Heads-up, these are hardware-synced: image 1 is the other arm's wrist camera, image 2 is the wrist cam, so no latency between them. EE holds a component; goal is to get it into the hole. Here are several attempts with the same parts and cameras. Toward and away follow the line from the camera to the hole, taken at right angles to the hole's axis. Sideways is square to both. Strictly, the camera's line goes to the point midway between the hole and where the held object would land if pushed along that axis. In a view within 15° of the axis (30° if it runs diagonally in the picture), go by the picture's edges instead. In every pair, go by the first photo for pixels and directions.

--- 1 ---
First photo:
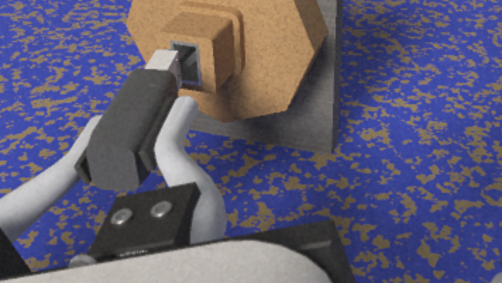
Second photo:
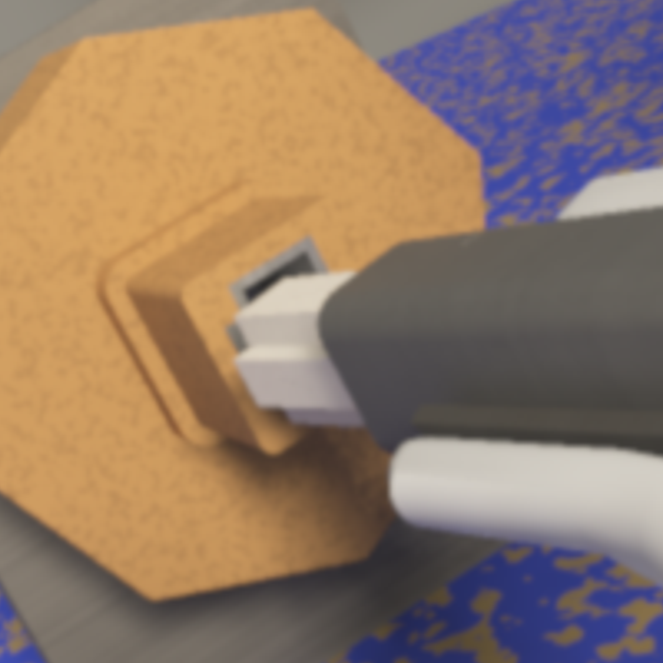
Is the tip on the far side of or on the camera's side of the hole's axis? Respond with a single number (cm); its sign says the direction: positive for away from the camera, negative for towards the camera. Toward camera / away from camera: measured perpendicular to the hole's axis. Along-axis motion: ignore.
0.27
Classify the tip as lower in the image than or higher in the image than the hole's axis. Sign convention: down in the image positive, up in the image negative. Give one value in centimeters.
-0.28
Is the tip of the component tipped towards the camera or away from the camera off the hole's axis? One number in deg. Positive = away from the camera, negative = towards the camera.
8
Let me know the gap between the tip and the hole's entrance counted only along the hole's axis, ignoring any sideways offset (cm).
0.36

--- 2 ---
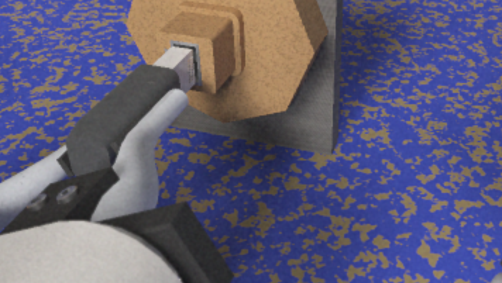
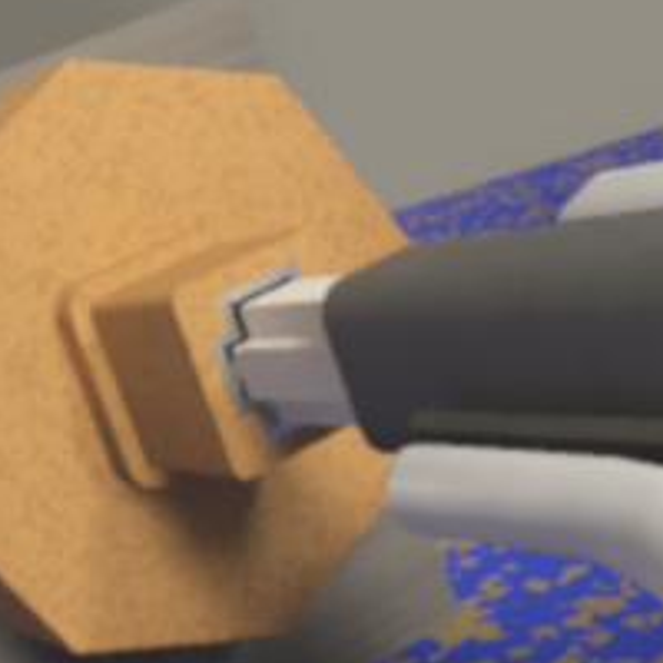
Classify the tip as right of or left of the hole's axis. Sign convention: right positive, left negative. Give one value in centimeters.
-0.02
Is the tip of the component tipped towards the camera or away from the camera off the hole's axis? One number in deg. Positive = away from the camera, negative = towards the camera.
0
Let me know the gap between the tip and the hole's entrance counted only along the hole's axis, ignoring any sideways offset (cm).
0.09

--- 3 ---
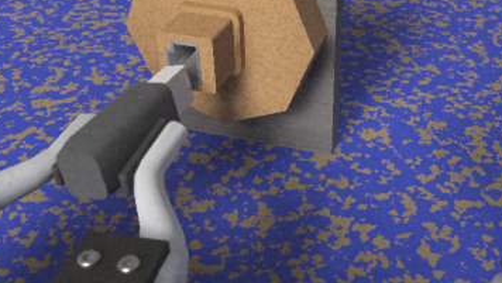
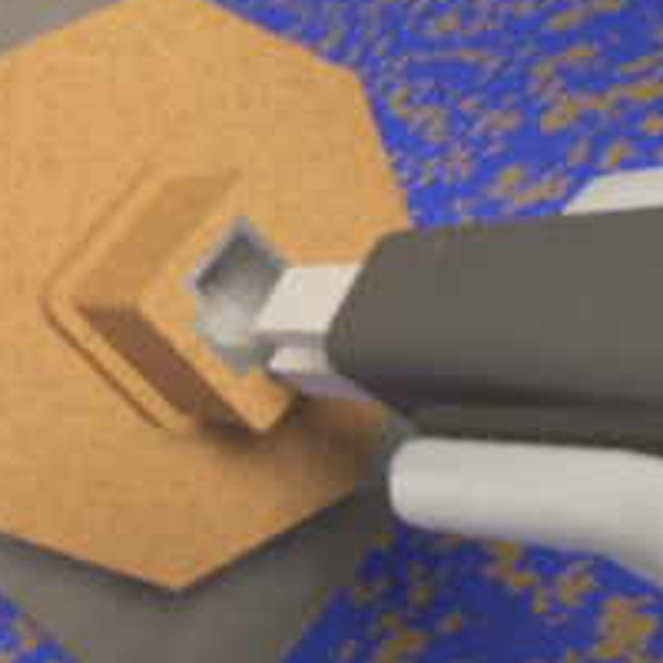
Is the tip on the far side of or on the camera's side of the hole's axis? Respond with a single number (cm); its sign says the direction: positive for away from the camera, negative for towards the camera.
0.31
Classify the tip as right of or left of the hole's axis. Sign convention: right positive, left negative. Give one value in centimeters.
0.29
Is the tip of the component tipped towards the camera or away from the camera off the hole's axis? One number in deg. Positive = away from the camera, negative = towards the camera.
1
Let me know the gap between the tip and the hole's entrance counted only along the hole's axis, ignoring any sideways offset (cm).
0.49

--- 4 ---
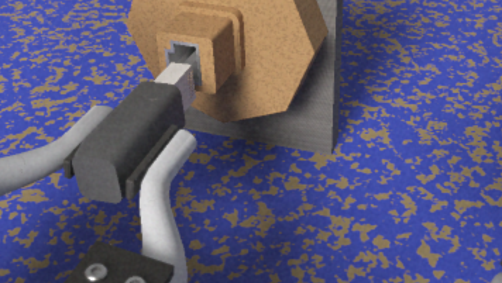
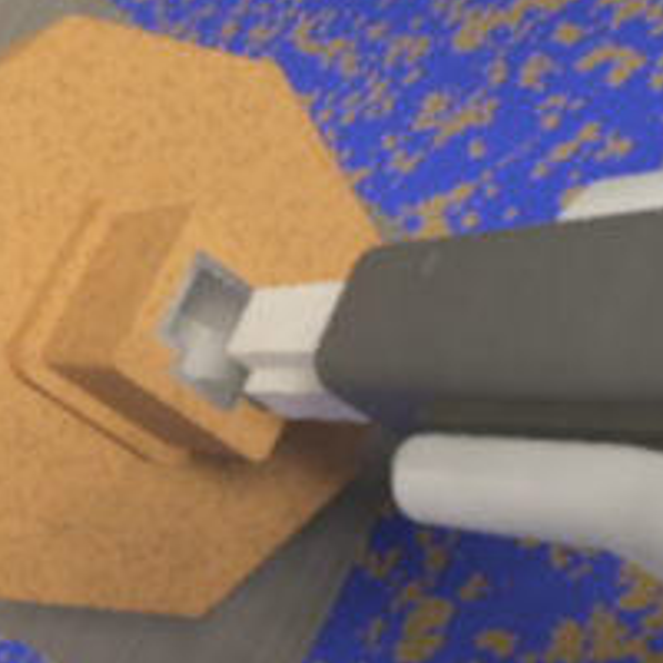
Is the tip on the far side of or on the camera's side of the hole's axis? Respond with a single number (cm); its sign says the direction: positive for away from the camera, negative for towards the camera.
0.29
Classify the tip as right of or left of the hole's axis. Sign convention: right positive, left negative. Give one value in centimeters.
0.30
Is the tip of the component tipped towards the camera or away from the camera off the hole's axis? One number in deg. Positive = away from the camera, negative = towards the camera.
2
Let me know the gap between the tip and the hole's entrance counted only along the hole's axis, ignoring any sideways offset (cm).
0.32
